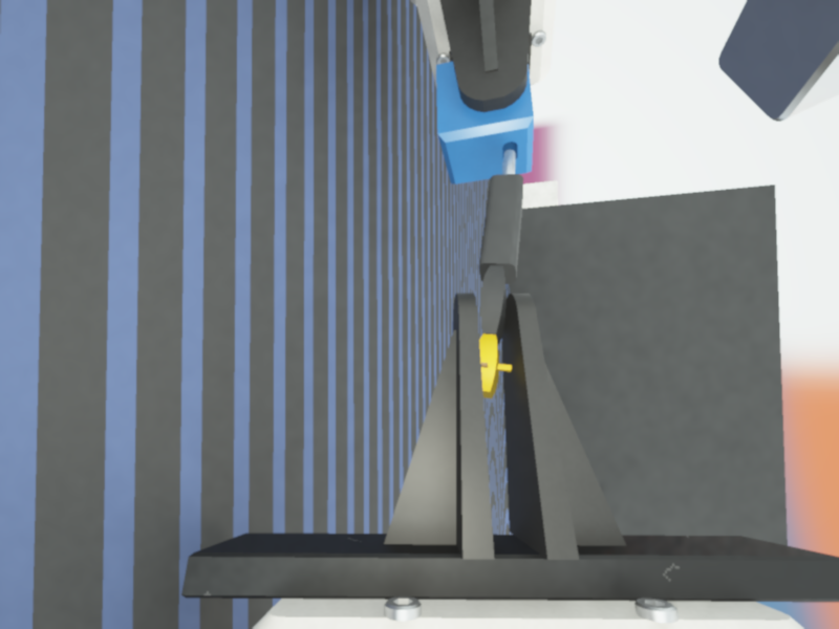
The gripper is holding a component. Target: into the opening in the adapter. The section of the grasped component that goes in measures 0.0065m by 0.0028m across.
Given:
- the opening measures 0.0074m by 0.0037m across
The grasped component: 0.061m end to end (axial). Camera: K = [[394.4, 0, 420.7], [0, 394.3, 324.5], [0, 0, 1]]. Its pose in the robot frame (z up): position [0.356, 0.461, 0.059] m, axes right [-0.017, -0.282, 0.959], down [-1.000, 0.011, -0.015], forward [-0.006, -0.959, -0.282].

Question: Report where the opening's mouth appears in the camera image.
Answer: (510,152)
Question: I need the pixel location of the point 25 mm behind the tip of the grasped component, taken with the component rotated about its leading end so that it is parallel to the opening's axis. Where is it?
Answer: (517,247)
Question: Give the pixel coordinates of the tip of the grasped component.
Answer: (509,159)
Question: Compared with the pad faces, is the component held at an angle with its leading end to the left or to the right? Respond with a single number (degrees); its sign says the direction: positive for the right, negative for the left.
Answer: 9.1
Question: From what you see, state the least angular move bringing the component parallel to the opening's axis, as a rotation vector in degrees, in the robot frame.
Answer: [3, 8, 7]
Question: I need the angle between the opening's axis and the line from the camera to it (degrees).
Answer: 50.4
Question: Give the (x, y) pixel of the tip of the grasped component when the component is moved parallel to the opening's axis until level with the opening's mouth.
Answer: (509,152)
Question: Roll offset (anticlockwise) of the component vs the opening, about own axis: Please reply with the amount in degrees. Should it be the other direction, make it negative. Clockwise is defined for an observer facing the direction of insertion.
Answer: 0.1
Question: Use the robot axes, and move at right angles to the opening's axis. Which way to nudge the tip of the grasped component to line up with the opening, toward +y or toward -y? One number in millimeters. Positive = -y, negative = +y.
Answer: 0.1
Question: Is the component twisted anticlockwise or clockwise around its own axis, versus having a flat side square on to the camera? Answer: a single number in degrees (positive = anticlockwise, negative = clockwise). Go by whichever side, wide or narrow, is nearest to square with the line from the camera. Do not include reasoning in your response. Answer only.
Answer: 6.0
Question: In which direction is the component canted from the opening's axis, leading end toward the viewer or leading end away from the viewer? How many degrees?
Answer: 7.1° away
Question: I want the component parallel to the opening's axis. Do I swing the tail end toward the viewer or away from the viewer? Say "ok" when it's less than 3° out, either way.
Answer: away
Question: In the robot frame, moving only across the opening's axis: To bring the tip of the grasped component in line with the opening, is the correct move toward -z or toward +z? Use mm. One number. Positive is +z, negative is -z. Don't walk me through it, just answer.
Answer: 0.2
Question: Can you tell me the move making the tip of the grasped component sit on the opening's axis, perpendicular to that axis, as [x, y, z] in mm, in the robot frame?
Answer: [0.0, -0.1, 0.2]
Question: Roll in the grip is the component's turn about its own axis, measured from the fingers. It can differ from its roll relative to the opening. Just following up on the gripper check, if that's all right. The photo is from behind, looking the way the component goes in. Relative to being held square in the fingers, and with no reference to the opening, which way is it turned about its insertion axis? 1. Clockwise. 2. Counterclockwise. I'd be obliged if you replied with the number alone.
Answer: 2
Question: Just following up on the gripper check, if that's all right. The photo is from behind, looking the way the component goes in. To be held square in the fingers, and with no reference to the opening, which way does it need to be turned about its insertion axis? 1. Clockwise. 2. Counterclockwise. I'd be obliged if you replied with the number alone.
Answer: 1
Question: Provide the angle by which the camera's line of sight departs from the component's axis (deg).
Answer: 44.8
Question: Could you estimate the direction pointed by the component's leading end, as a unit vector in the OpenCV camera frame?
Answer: [0.16, -0.92, 0.36]
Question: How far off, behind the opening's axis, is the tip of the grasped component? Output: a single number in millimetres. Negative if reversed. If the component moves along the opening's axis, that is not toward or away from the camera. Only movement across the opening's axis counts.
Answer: -0.1
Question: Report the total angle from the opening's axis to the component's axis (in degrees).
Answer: 10.8
